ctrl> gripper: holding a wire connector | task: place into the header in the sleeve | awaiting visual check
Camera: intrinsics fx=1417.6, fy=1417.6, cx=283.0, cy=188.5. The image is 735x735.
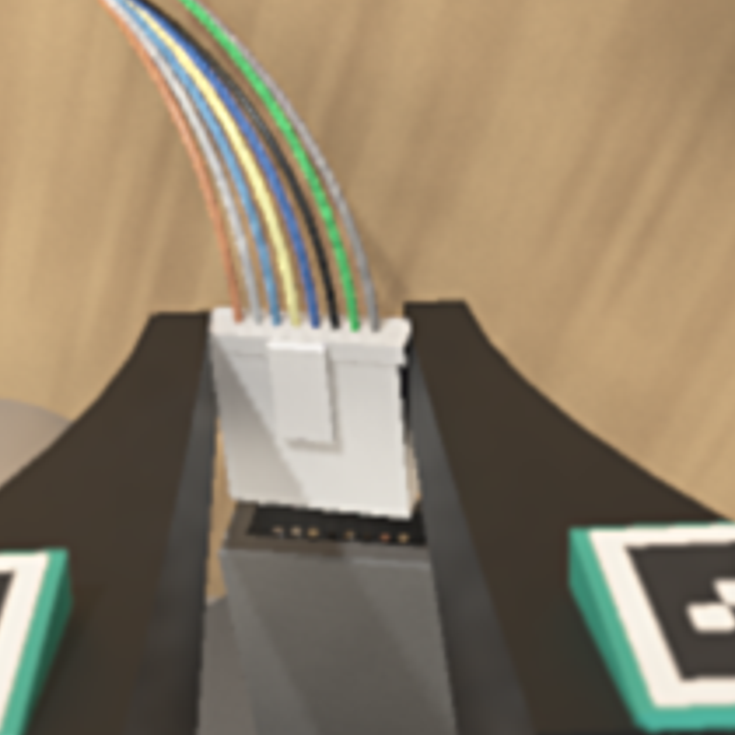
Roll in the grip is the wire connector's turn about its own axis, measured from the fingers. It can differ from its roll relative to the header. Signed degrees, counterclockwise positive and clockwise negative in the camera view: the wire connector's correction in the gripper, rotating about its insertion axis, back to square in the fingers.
18°
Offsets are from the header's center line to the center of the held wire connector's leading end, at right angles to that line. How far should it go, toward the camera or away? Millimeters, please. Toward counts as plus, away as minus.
-3.5 mm
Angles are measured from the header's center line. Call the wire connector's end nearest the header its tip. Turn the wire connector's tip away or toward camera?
away
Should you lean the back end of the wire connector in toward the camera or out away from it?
toward
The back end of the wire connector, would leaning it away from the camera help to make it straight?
No
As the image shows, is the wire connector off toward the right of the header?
No
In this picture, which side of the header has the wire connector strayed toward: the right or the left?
It has strayed toward the left.
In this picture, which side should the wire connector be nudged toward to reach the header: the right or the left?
It should be nudged toward the right.
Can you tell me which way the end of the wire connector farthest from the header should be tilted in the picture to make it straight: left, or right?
Left
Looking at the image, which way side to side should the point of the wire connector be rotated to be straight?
Right
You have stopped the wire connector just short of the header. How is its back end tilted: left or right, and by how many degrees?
Right, 2°
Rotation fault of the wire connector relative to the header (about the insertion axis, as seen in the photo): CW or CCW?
CW
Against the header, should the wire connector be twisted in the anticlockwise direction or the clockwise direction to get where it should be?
anticlockwise
